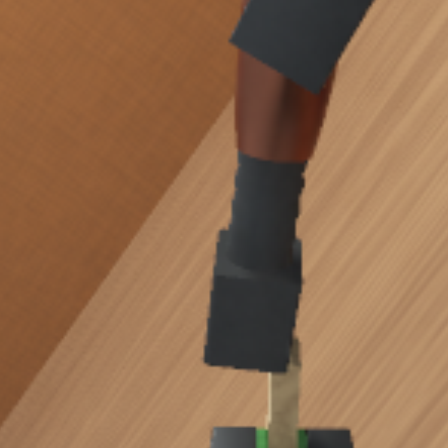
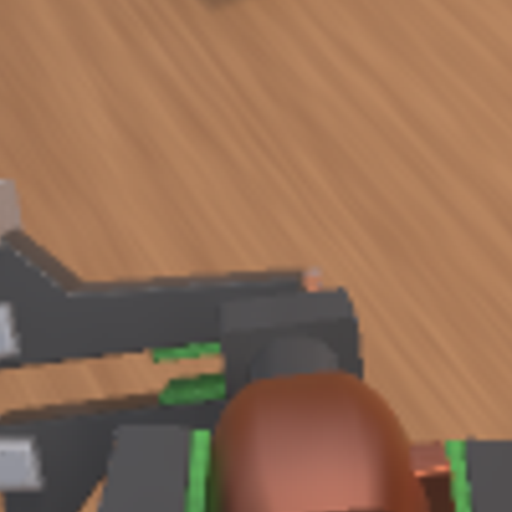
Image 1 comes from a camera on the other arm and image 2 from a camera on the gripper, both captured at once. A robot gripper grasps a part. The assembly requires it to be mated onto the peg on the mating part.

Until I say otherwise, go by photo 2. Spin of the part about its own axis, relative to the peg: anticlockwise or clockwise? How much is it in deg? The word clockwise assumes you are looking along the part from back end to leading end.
Clockwise, 1.6°
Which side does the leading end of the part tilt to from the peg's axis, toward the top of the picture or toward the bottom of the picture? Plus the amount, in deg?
Up, 5.7°
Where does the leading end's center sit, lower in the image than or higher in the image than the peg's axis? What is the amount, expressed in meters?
Higher, 0.0054 m
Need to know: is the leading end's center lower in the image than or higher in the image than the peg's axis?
Higher
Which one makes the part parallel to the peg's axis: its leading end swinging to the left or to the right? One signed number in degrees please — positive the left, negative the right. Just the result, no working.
-2.4
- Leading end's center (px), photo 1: (246, 343)
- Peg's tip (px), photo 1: (285, 350)
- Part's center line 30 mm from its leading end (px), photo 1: (275, 135)
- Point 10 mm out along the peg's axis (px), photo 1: (288, 288)
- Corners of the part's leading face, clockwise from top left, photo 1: (209, 314), (286, 323), (287, 376), (202, 366)
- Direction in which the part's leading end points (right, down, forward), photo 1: [-0.11, 0.83, 0.55]
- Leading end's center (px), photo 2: (287, 341)
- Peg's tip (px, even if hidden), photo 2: (300, 383)
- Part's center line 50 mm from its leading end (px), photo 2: (314, 493)
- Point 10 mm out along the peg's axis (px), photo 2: (301, 401)
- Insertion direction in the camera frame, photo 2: [0.04, -0.21, 0.98]
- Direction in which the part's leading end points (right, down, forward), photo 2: [0.00, -0.31, 0.95]
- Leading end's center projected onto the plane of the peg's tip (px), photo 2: (287, 339)
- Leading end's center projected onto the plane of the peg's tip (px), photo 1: (246, 352)
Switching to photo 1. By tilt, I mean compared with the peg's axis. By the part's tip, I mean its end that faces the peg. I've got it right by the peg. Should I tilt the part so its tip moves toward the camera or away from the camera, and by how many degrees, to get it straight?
Tip away from the camera, 1.7°
